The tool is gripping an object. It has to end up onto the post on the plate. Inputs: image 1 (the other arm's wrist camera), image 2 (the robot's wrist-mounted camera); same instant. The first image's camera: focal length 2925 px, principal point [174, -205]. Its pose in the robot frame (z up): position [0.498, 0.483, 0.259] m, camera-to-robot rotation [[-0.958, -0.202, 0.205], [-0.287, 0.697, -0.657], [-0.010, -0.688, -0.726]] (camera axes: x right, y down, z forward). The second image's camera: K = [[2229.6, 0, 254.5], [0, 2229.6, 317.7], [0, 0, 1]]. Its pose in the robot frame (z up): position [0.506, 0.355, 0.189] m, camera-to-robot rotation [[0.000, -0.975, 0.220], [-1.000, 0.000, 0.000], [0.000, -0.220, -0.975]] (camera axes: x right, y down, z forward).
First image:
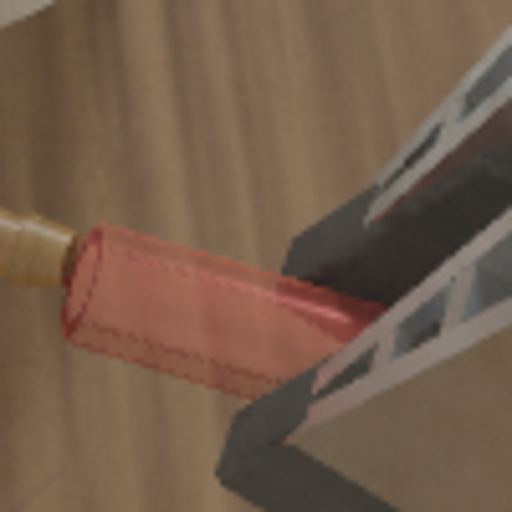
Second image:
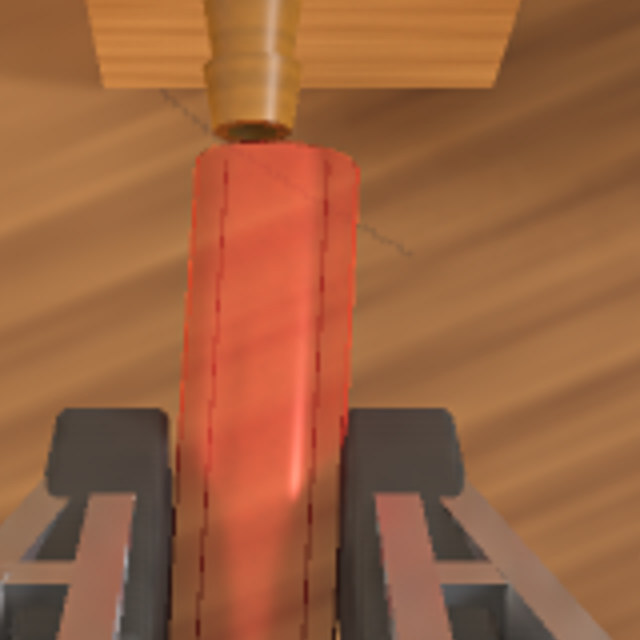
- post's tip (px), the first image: [69, 260]
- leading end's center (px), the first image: [82, 282]
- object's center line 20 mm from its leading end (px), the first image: [310, 351]
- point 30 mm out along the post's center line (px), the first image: [427, 349]
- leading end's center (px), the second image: [277, 162]
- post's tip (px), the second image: [252, 131]
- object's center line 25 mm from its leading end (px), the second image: [255, 558]
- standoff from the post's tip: 0.4 mm
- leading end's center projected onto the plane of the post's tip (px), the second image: [277, 156]
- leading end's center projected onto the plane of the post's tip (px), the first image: [77, 280]

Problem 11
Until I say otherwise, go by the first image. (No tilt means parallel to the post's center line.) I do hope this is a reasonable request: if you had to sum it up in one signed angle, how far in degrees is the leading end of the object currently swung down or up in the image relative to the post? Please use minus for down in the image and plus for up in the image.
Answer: +2.9°

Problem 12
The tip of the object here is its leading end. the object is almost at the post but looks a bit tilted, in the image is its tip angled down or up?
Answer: its tip is angled up.

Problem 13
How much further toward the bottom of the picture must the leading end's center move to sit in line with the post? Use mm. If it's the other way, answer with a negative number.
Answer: -1.4

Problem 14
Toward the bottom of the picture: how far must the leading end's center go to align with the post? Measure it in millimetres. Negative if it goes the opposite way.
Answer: -1.4

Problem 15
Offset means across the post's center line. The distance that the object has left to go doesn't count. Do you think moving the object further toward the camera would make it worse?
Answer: No

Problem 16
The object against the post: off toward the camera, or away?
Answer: away

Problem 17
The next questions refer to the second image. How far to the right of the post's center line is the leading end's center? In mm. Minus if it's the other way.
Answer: 1.5
